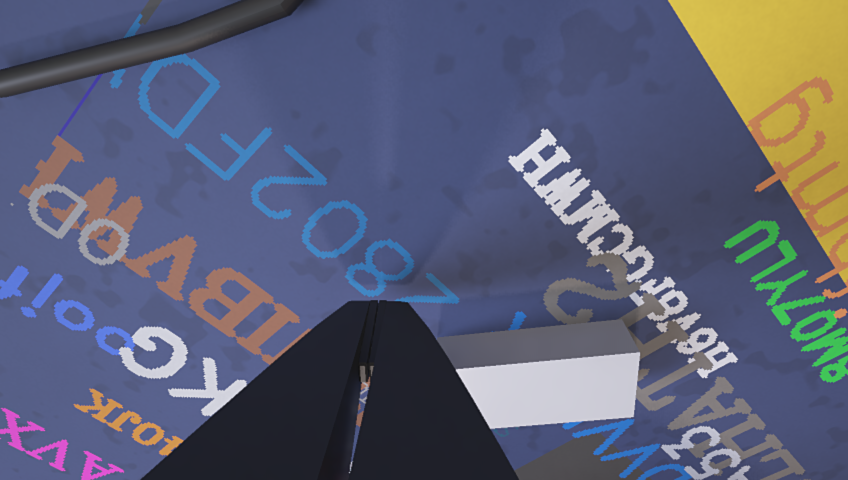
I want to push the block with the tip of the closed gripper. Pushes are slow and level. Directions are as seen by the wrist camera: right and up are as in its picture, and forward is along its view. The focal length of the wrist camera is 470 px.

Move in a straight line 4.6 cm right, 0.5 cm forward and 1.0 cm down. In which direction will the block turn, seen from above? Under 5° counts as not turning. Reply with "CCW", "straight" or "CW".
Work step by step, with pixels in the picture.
The push goes from (379, 308) to (577, 349).
In the picture, it goes mostly right.
The center of mass is at (533, 376).
The push's line passes above the center of mass.
Pushing right, above the center of mass, turns it clockwise.
Answer: CW
